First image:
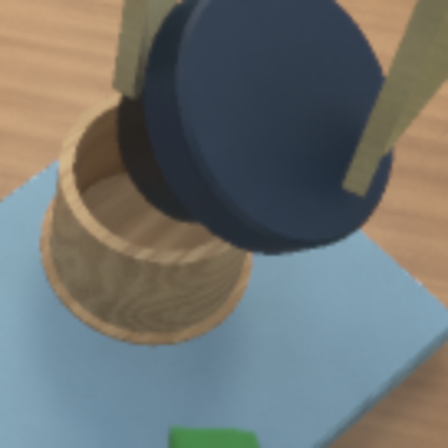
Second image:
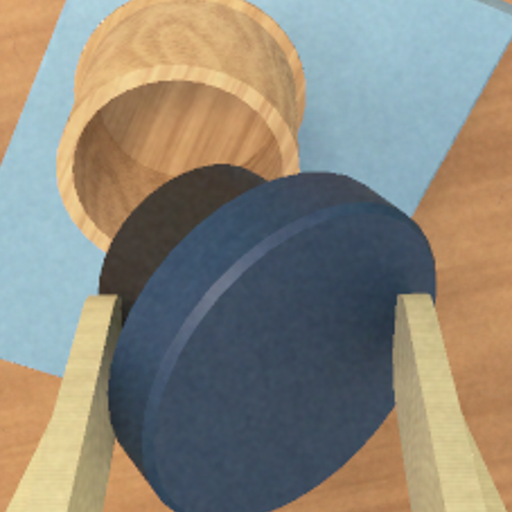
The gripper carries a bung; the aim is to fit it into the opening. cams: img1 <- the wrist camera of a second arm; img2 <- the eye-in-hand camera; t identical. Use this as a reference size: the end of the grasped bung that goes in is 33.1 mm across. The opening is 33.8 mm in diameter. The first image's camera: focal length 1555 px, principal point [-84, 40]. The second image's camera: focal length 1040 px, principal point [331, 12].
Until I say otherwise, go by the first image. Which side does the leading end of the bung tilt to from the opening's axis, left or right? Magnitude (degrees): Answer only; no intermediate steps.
34 degrees left
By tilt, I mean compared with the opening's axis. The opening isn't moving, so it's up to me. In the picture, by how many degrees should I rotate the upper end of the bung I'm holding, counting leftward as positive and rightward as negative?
34°
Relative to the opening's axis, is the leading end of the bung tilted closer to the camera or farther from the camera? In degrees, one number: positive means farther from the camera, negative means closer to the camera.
+10
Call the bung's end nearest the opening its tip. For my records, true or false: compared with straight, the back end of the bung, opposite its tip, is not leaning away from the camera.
True
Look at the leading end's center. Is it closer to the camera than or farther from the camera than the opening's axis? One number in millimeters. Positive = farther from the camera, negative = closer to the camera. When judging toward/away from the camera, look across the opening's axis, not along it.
-3.9
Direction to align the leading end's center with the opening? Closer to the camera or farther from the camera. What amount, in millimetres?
3.9 mm farther
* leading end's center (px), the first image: [185, 138]
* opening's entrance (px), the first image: [162, 171]
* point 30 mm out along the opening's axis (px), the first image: [183, 79]
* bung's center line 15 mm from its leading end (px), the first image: [241, 120]
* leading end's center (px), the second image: [193, 257]
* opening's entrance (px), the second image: [178, 174]
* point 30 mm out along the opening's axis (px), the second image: [161, 289]
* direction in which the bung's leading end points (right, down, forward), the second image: [-0.62, -0.34, 0.71]
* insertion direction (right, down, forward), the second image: [-0.06, -0.37, 0.93]
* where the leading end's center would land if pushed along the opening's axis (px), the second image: [200, 191]
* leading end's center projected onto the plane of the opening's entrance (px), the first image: [172, 192]
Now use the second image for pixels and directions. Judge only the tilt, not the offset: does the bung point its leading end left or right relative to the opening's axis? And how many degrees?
35 degrees left
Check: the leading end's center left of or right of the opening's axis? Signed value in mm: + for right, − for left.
+3.8
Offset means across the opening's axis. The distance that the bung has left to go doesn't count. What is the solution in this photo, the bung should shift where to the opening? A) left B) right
A
